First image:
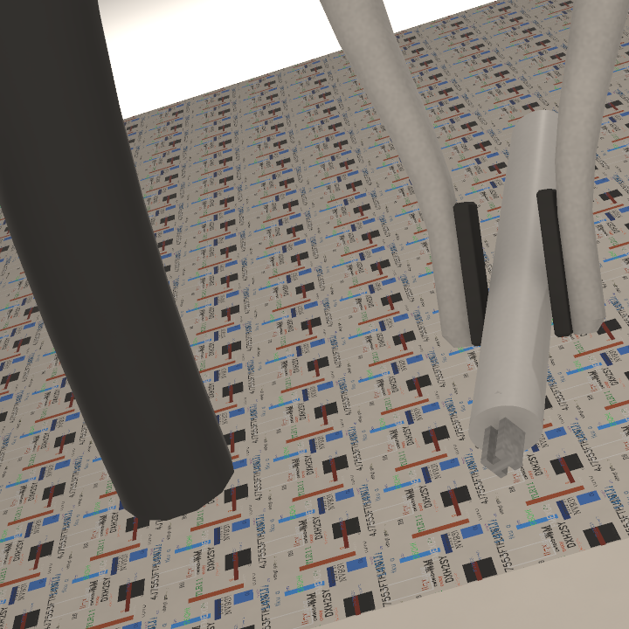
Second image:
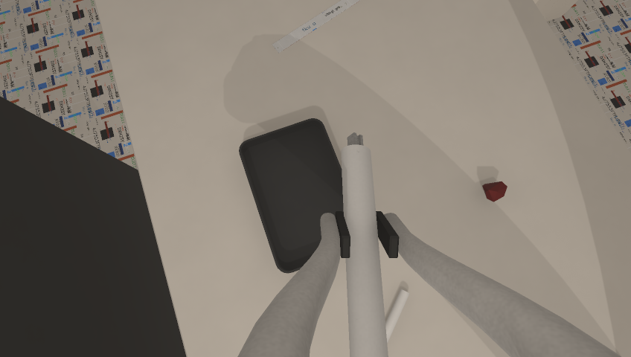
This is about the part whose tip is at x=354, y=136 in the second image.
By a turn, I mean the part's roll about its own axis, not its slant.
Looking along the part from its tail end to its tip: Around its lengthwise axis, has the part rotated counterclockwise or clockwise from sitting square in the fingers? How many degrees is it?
clockwise, 31.1°
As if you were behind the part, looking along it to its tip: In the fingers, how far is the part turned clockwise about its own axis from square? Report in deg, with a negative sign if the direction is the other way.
31.1
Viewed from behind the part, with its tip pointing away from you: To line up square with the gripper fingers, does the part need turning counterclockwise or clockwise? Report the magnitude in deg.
counterclockwise, 31.1°
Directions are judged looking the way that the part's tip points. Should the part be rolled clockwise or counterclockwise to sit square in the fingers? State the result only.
counterclockwise
